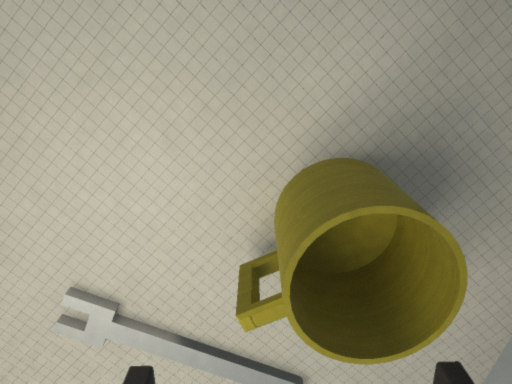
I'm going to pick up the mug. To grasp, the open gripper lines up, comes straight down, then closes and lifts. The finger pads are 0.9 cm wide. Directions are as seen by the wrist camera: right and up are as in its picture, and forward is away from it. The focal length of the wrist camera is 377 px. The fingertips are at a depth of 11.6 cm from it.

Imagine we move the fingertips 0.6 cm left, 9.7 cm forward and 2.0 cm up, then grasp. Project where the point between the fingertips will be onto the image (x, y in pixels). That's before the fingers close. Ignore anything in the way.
[265, 257]

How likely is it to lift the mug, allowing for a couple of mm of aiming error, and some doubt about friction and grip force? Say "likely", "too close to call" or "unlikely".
likely

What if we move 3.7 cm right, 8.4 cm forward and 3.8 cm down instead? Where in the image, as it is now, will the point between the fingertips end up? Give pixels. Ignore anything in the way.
[348, 371]

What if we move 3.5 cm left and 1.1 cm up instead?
[178, 342]

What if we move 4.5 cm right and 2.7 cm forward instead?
[405, 342]

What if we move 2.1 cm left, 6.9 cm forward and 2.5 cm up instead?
[235, 258]

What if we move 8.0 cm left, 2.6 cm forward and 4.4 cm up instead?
[73, 227]
